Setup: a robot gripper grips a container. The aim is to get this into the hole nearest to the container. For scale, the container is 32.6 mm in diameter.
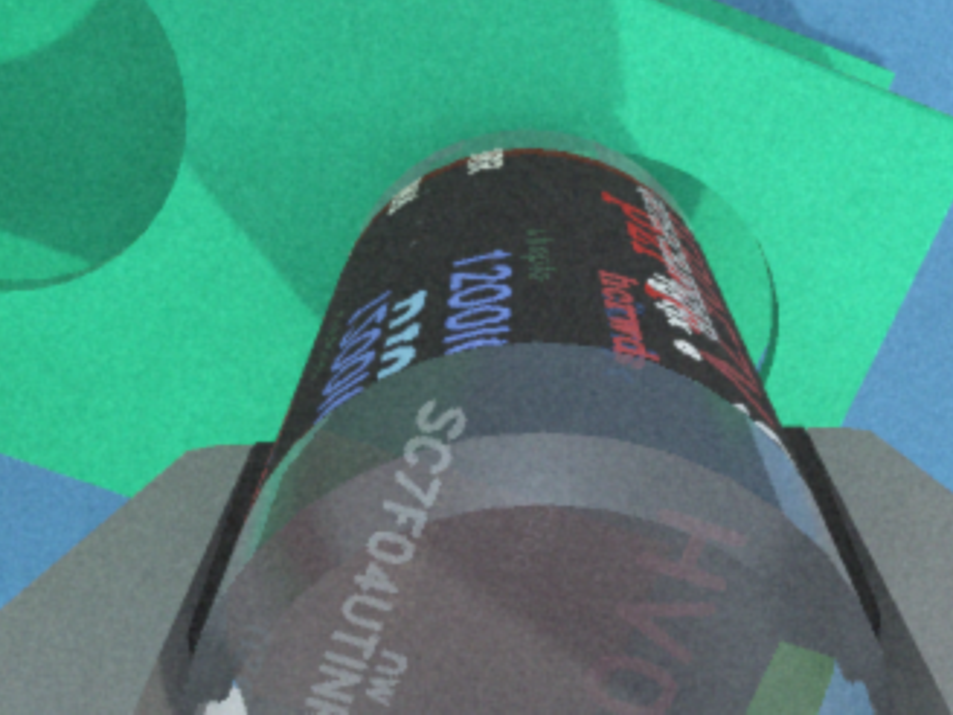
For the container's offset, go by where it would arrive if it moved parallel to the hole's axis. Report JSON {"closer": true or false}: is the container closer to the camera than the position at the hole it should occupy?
{"closer": true}
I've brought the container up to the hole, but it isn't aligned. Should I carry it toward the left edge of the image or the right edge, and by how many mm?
The right edge, 5.7 mm
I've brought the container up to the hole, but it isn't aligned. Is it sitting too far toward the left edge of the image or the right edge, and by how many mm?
The left edge, 5.7 mm
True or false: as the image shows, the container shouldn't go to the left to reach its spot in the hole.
True
